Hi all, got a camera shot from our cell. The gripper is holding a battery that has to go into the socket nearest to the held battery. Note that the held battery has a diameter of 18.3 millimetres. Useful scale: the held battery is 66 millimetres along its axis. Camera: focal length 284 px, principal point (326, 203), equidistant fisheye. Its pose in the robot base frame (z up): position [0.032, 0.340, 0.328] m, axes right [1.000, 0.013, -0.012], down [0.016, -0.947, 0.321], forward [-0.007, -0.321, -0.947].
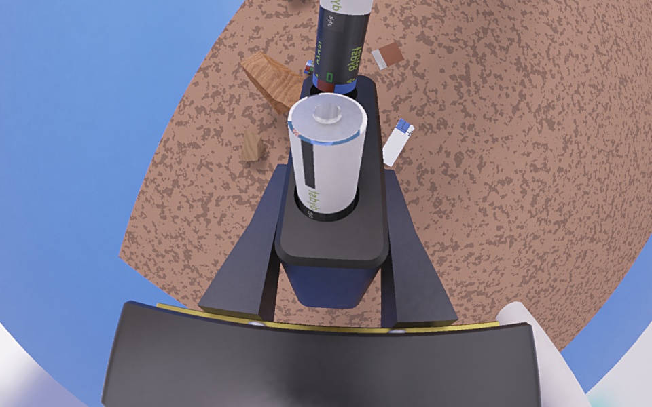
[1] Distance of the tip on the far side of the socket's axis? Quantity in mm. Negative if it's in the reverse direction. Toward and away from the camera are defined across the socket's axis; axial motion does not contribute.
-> 0.0

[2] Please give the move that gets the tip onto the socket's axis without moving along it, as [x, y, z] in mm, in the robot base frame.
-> [-0.1, 0.0, 0.0]

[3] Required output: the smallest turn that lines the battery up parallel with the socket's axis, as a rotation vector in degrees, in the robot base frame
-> [0, -4, 4]
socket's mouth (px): (333, 91)
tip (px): (334, 82)
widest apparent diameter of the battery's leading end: 43 px
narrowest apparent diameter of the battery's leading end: 23 px
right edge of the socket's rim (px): (357, 92)
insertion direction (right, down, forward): [0.00, 0.51, 0.86]
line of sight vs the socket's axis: 53°
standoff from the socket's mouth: 5.1 mm
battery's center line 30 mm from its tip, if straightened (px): (335, 18)
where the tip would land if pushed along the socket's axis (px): (333, 91)
